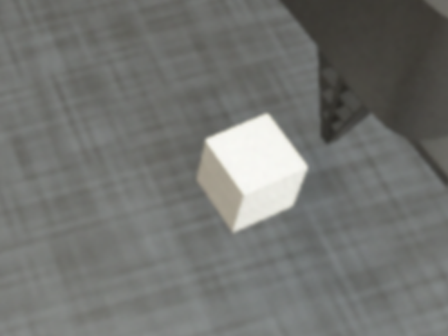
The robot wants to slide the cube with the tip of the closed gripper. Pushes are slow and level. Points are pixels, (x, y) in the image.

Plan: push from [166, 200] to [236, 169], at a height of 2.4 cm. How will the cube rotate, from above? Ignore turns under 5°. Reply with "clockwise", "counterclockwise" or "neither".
neither
